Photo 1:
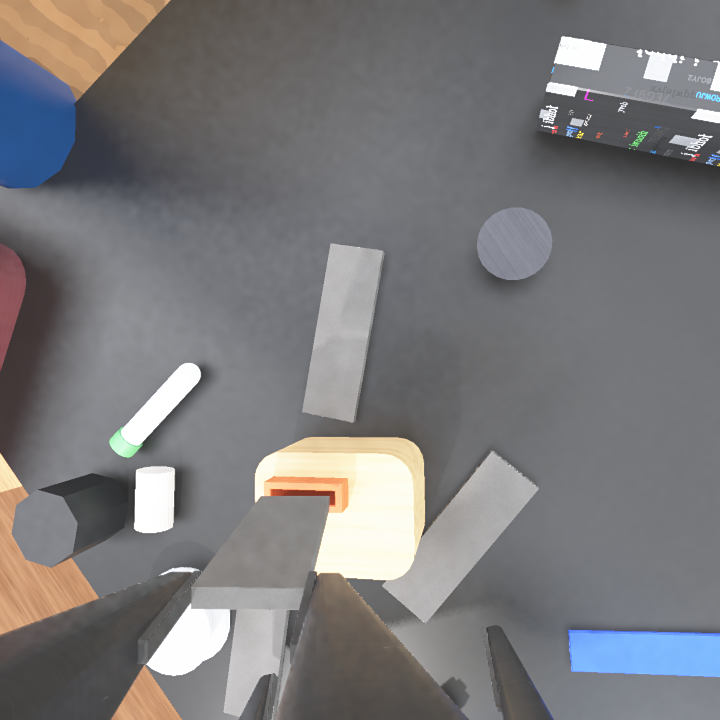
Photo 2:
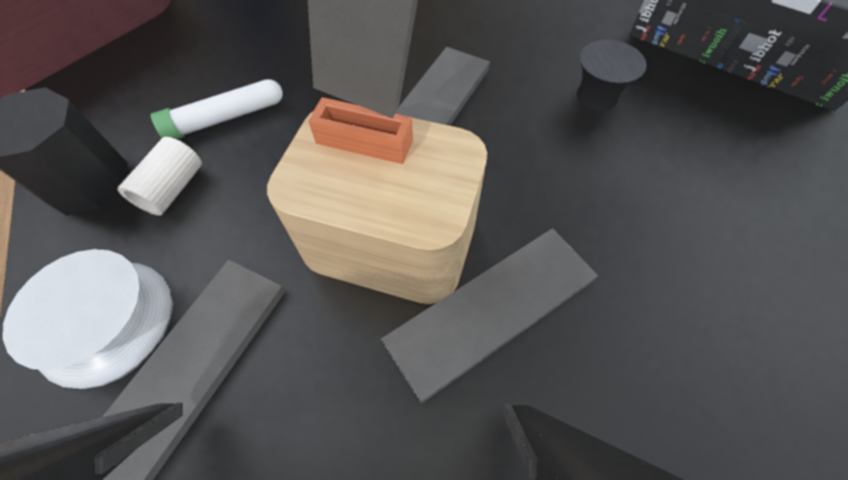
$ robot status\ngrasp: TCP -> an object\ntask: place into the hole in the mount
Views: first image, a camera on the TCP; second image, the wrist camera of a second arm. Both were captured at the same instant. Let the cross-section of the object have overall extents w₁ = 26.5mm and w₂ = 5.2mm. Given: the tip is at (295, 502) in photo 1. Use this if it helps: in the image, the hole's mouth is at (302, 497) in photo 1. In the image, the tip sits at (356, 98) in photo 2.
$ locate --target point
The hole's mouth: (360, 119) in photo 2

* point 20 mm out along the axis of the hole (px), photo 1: (285, 511)
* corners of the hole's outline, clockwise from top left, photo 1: (270, 489), (334, 491), (335, 505), (270, 503)
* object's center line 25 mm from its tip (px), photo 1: (285, 521)
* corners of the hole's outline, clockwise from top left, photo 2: (326, 104), (401, 121), (395, 134), (319, 116)
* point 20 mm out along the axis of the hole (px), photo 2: (350, 68)
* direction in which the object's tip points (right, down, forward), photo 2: [-0.18, 0.43, 0.88]
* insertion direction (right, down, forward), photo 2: [0.01, 0.49, 0.87]
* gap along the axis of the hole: 8.8 mm
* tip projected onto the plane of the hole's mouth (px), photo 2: (360, 118)
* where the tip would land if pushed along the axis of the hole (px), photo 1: (302, 496)
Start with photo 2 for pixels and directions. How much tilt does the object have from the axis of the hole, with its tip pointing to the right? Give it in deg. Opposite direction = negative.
-10
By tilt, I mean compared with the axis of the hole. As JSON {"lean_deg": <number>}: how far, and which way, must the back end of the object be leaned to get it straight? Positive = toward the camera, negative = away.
{"lean_deg": -6}
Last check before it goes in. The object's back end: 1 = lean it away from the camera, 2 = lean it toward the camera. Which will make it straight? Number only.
1
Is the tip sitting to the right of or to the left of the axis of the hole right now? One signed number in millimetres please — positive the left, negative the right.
-0.1
